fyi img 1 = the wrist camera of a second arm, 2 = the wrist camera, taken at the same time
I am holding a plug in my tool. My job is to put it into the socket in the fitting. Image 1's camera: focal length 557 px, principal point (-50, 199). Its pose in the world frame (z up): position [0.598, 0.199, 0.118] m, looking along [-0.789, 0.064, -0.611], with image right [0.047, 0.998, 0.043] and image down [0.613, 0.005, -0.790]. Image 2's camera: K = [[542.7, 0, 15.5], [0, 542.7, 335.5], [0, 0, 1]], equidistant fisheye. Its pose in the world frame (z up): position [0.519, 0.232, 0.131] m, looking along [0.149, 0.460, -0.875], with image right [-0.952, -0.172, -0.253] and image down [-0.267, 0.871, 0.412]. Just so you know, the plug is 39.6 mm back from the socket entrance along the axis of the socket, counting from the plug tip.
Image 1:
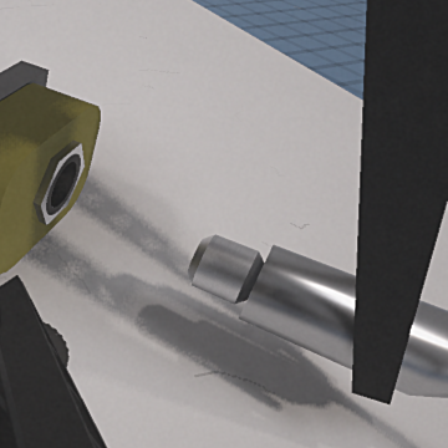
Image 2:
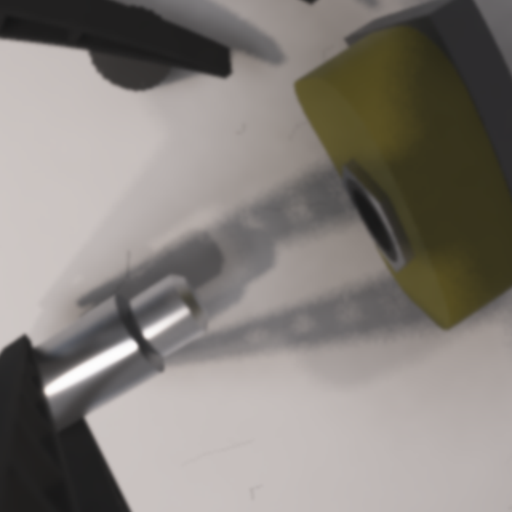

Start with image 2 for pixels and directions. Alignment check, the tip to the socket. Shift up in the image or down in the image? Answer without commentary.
Down
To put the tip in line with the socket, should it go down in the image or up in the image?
Down
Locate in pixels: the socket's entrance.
(372, 220)
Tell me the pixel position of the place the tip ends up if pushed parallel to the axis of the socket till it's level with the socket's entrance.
(361, 196)
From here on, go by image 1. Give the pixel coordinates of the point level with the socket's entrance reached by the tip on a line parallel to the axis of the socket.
(54, 191)
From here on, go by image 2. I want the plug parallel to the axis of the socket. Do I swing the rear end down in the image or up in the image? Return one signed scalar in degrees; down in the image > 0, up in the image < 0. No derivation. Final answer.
-1
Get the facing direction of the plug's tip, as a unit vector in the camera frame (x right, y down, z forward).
[0.76, -0.50, -0.41]
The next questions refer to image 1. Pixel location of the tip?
(195, 256)
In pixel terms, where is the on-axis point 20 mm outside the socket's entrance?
(129, 214)
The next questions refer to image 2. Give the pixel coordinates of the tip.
(197, 297)
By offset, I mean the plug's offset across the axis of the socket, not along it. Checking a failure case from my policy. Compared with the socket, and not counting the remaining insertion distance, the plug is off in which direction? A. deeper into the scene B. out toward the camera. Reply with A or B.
B
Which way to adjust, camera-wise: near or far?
Far.
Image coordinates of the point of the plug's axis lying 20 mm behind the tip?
(117, 347)
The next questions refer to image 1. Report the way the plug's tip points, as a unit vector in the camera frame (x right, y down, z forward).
[-0.79, -0.37, 0.49]
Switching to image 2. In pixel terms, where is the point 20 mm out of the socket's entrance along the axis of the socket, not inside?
(291, 270)
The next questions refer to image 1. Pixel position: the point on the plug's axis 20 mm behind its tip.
(283, 293)
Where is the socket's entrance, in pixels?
(63, 184)
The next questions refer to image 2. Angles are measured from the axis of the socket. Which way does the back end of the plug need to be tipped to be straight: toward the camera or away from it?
The back end needs to be tipped away from the camera.
